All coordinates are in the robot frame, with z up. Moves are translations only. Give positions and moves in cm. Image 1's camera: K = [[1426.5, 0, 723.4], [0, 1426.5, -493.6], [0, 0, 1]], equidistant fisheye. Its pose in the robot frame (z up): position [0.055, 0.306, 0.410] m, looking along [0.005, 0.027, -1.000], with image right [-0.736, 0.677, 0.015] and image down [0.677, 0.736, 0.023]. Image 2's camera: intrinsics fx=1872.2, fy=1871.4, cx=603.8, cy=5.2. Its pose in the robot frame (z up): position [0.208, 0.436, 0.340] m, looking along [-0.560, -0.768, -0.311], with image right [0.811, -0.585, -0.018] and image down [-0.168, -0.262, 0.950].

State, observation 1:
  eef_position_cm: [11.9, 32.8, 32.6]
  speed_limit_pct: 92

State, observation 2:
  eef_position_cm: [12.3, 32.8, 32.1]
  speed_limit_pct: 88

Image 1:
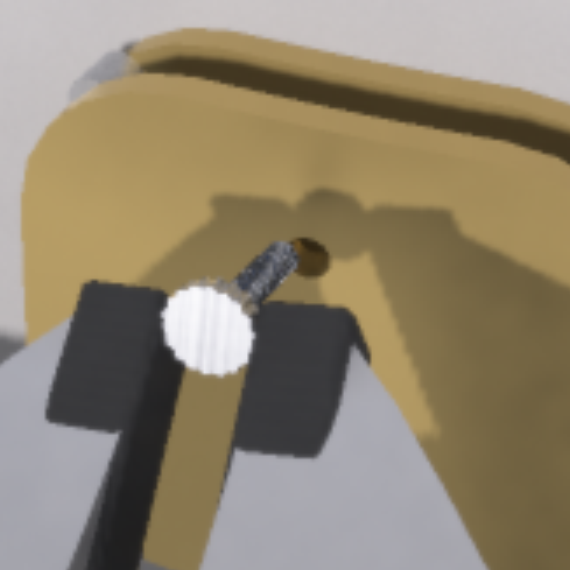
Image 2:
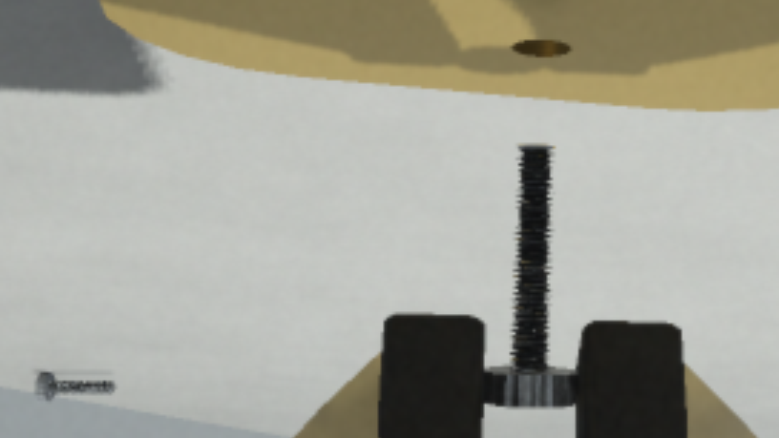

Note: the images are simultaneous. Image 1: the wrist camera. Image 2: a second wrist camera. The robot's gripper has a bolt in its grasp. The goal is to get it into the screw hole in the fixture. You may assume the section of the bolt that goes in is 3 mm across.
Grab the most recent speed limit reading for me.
88%

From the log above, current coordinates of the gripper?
[12.3, 32.8, 32.1]

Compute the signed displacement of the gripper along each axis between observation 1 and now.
[0.4, 0.0, -0.5]

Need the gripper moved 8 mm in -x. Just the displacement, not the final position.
[-0.8, 0.0, 0.0]
